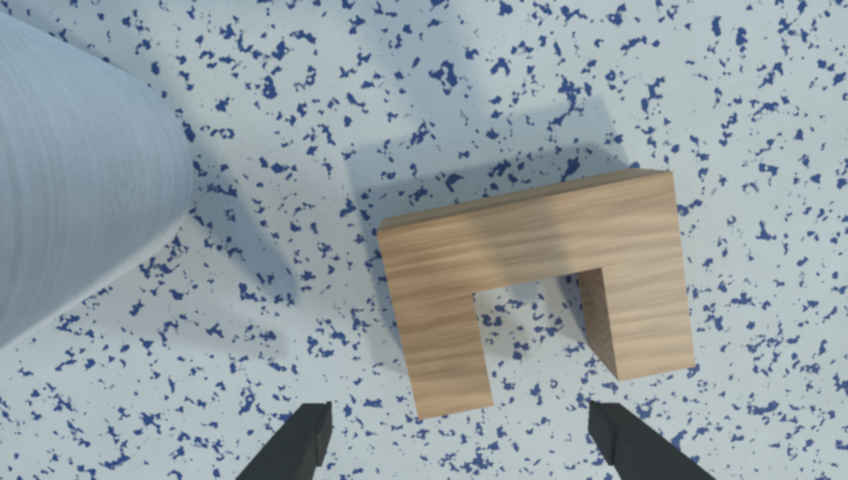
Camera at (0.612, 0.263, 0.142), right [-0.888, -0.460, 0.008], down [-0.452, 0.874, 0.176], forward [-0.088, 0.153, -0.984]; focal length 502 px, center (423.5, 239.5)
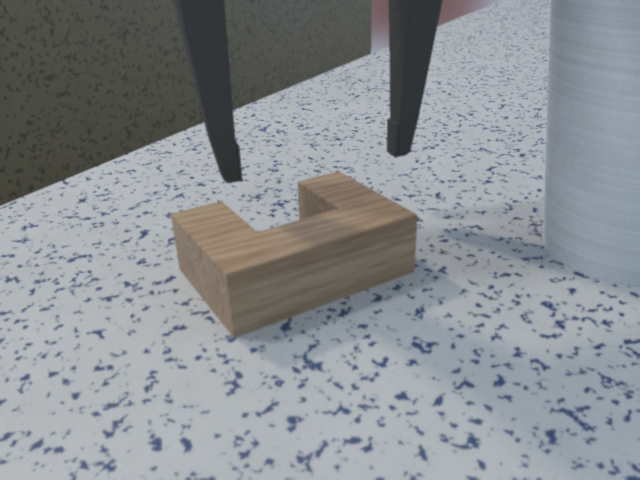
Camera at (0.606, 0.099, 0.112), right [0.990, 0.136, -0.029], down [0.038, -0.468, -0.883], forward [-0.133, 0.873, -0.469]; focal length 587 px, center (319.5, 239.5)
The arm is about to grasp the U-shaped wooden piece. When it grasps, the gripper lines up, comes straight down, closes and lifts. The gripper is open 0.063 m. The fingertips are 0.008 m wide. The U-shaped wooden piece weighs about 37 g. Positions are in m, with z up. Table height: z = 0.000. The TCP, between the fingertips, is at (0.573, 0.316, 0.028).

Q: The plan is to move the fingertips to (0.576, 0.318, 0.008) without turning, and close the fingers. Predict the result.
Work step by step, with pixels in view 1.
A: Open fingertips: (334, 379) and (553, 379)
Their height above the table: 0.008 m
Way in: clear.
The fingers overlap it by 0.016 m from their tips.
Width at the pads: 0.020 m
Once gripped, the pads press on it about 5° from head-on.
Weight: about 37 g
Center of mass: (527, 275), 0.038 m horizontally from the middle of where it's gripped
The pads can hold that.
Answer: It's held firmly, and lifts cleanly.

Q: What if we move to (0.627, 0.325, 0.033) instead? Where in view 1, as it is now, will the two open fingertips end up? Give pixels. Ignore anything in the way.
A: (101, 357) and (375, 357)

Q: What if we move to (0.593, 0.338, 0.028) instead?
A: (222, 453) and (475, 452)

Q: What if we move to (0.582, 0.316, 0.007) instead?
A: (319, 364) and (538, 363)

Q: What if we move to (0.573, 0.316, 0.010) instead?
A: (343, 382) and (566, 381)
